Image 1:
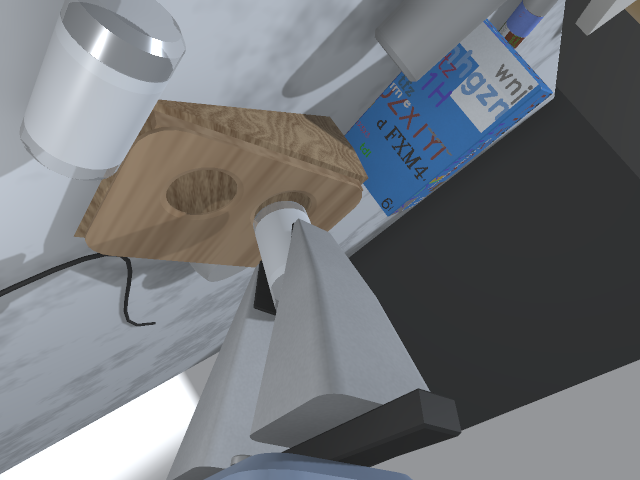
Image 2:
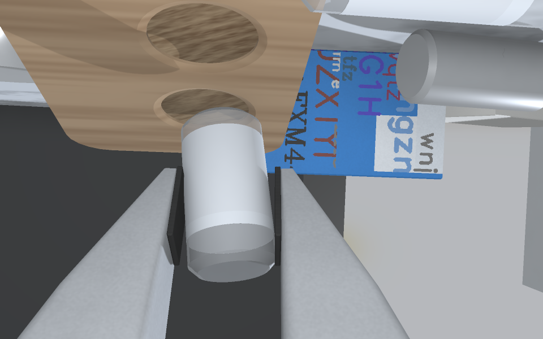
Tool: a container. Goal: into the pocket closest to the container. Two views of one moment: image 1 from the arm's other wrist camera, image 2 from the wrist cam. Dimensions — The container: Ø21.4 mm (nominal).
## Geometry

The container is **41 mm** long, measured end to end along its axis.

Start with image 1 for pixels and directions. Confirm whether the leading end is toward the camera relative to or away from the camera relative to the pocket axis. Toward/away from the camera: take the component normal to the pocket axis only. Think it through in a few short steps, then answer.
Image 1: leading end at [279, 217], pocket at [284, 212]
Image 2: leading end at [220, 124], pocket at [205, 112]
Let g be the gap along the axis, d the offset away from image 1's camera, and s the offset to the right in image 1
s ≈ -2.5 mm
In image 1 it looks 1.1 mm out along the axis: 0.84 g + 0.55 d = 1.1
In image 2 it looks 4.4 mm across the axis (right is positive): -0.66 d + 0.75 s = 4.4
Solving: g = 7.5 mm, d = -9.5 mm
So: toward

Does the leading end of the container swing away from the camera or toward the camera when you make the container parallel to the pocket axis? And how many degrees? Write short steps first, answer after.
If it were straight, the container would be seen about 57° from end-on
It's seen about 48° from end-on
Its tail end leans 57 - 48 = 9° toward the camera, so its leading end points away from the camera
So: toward, 9°
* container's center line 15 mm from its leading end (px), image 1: [288, 246]
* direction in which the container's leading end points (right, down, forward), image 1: [-0.30, -0.74, 0.60]
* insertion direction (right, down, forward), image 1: [-0.32, -0.83, 0.47]
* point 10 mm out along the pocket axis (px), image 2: [203, 144]
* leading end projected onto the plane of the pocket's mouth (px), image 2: [221, 99]
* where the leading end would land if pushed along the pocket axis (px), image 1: [274, 202]

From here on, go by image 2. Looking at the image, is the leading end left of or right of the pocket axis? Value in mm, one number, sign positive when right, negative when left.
4.5

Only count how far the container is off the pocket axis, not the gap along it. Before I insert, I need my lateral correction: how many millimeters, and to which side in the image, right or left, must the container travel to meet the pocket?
4.5 mm, left

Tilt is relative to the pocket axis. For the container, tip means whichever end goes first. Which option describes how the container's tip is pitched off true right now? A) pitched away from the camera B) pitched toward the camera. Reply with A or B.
A
